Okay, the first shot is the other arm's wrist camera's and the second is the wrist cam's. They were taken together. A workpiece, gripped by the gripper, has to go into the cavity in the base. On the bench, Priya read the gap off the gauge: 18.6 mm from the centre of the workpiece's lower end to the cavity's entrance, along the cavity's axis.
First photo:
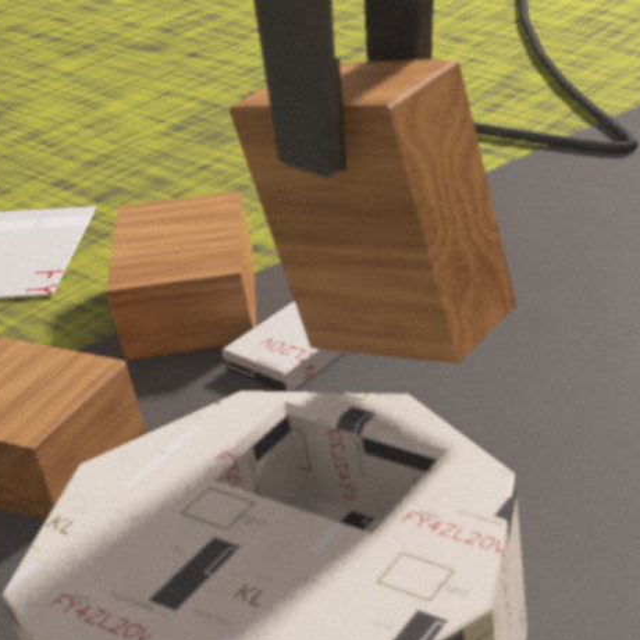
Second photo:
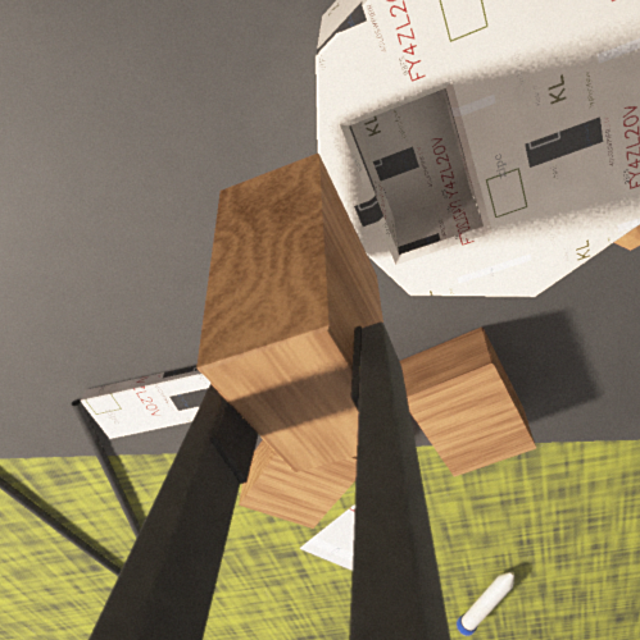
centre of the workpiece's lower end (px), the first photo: (414, 328)
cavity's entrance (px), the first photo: (325, 463)
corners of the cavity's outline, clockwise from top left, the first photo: (212, 473), (286, 407), (437, 452), (370, 526)
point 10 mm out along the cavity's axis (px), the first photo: (319, 429)
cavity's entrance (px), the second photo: (420, 181)
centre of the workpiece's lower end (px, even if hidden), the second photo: (304, 234)
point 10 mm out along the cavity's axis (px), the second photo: (424, 196)
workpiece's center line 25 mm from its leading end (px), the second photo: (306, 294)
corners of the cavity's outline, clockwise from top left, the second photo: (348, 128), (446, 90), (484, 229), (399, 258)
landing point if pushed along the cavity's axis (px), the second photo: (307, 205)
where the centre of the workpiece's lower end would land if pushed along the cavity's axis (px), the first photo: (422, 390)
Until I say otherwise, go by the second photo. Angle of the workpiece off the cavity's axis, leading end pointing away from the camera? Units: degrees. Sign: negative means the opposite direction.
-9
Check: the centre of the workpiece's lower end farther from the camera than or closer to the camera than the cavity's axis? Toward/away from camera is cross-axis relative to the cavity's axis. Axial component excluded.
farther
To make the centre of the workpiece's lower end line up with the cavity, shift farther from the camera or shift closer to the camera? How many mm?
5.9 mm closer
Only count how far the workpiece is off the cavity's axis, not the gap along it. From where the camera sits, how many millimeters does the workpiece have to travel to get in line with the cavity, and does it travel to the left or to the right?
34.5 mm, to the right
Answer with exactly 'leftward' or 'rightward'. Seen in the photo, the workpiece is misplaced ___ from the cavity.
leftward
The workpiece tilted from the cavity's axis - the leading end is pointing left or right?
left
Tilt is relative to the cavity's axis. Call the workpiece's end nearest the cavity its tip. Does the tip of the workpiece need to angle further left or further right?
Further right
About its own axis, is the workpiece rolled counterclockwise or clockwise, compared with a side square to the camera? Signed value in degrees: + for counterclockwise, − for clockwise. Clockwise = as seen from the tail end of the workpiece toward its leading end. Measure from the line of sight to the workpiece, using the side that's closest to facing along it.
23
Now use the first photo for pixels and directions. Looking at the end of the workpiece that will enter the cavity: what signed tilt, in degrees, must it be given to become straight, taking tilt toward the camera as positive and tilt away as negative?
-6°
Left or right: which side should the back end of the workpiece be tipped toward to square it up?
Right
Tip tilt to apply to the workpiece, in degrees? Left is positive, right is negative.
+7°
